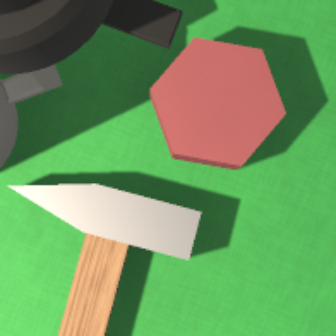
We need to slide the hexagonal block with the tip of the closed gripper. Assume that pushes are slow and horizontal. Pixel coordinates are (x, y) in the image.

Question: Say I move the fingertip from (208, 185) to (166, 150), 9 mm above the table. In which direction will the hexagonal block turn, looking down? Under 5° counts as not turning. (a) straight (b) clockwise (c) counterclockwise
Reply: b
